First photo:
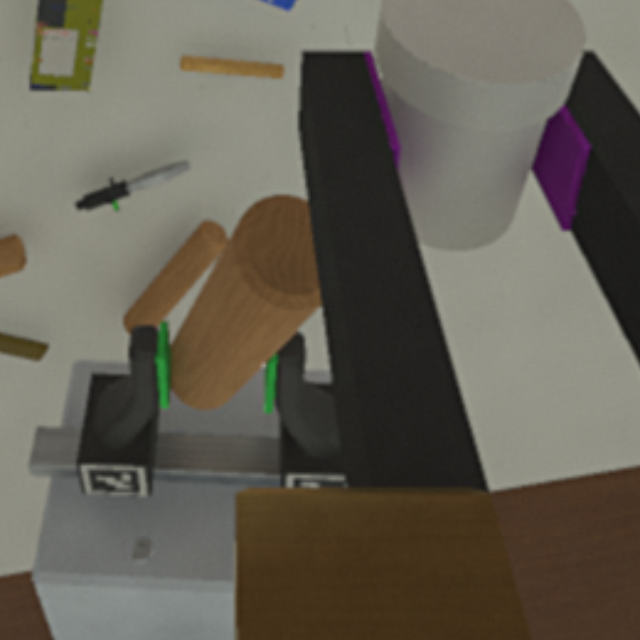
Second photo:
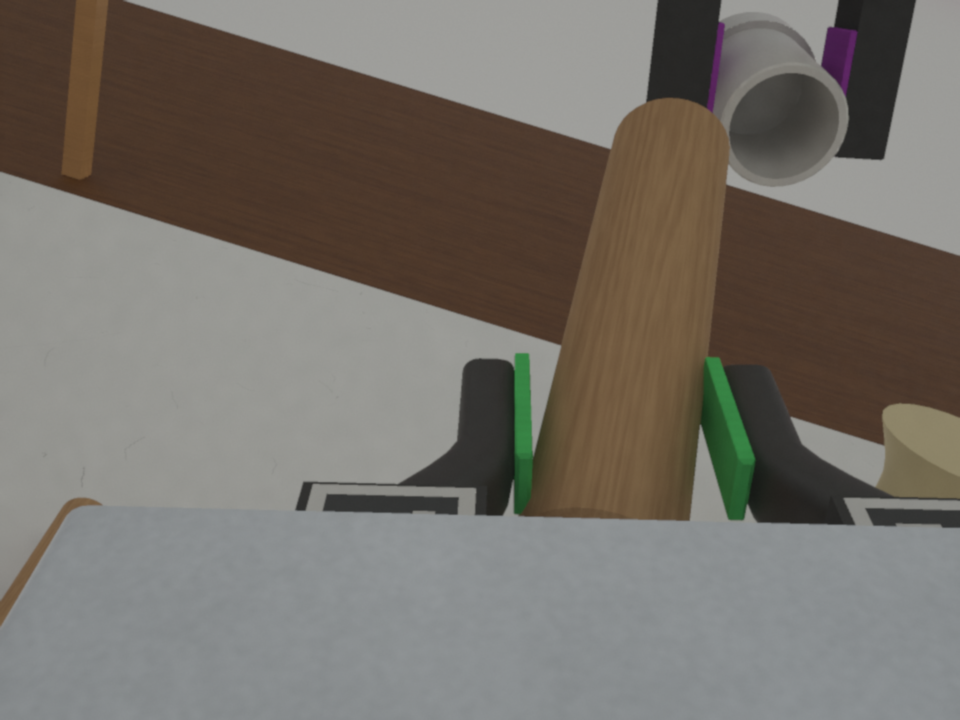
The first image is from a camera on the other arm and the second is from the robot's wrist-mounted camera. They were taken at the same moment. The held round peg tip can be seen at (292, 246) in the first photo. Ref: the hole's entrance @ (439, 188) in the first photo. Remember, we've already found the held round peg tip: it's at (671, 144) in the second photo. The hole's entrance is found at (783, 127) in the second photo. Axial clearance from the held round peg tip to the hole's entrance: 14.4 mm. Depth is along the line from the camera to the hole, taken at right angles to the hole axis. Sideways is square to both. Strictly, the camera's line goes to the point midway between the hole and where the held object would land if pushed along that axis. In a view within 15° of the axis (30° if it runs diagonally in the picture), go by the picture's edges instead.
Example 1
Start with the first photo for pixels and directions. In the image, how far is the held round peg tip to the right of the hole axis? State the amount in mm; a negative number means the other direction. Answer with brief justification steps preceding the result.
Tip at (292, 246), hole at (439, 188)
Gap along the axis ≈ 14.4 mm
Pushed straight in, it lands at (296, 189)
Its miss has a component of 141.0 px left
Scale that way ≈ 6.6 px/mm
Offset = 141.0 / 6.6 = 21.4 mm
Answer: -21.4
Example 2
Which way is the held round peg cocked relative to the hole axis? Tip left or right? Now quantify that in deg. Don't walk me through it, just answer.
right, 15°
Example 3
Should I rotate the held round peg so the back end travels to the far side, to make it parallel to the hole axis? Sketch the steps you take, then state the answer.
Tip at (292, 246)
50 mm back along its center line: (232, 327)
If it were straight, that would be at (279, 397)
The difference has a component of 48.4 px to the far side
At about 4.75 px/mm, that's 48.4 / 4.75 = 10.2 mm
Its back end leans asin(10.2 / 50) = 12° that way, so its tip points to the near side
Answer: no
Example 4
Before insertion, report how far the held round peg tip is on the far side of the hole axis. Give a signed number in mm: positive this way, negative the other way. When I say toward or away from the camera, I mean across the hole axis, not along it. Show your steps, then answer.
The first photo: tip at (292, 246), hole at (439, 188)
The second photo: tip at (671, 144), hole at (783, 127)
Let g be the gap along the axis, d the offset away from the first photo's camera, and s the offset to the right in the first photo
s ≈ -21.4 mm
In the first photo it looks 16.0 mm out along the axis: 0.65 g - 0.75 d - 0.09 s = 16.0
In the second photo it looks -9.1 mm out along the axis: 0.39 g + 0.8 d + 0.45 s = -9.1
Solving: g = 14.3 mm, d = -6.3 mm
Answer: -6.3
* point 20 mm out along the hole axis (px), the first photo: (421, 265)
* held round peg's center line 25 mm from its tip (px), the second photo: (655, 235)
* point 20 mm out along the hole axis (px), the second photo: (812, 165)
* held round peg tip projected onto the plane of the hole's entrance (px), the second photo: (660, 118)
